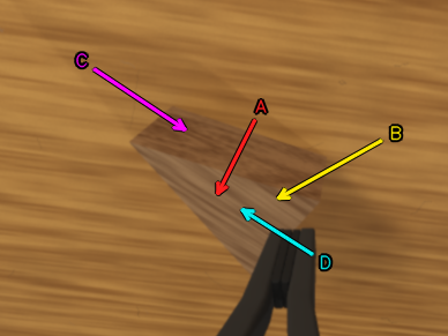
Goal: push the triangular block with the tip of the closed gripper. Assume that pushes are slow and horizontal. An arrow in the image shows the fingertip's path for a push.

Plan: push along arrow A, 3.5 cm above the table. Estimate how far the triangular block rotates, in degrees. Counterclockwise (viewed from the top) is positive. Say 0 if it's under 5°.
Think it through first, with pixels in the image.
The push goes from (254, 120) to (218, 193).
In the image, it goes mostly down.
The center of mass is at (248, 184). Projected to the push's height, it's at (241, 199).
The push's line passes left of the center of mass.
Pushing down, left of the center of mass, turns it counterclockwise.
Answer: 30
